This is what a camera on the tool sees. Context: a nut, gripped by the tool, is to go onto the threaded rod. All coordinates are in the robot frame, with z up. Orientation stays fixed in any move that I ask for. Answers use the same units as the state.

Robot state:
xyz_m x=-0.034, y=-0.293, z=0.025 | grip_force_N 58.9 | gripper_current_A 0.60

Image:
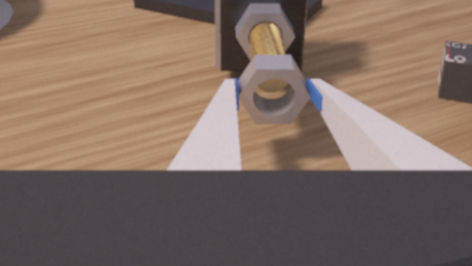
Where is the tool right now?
x=-0.034, y=-0.293, z=0.025
